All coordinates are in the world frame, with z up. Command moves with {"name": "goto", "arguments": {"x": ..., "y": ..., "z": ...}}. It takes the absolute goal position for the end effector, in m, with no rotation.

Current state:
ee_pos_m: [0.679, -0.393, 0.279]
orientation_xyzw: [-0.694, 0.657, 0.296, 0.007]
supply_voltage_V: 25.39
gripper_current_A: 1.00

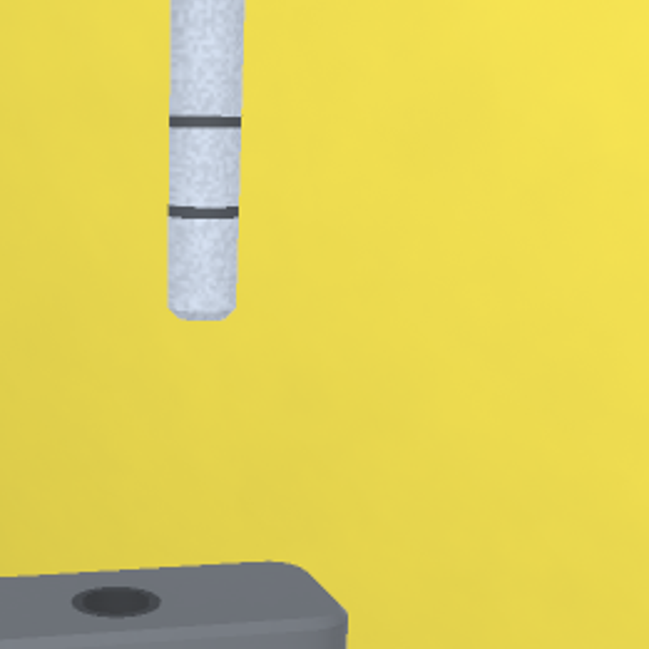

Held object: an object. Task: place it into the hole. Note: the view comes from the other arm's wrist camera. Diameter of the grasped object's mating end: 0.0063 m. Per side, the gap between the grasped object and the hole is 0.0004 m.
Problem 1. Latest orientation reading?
[-0.694, 0.657, 0.296, 0.007]

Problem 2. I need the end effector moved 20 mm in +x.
{"name": "goto", "arguments": {"x": 0.699, "y": -0.393, "z": 0.279}}
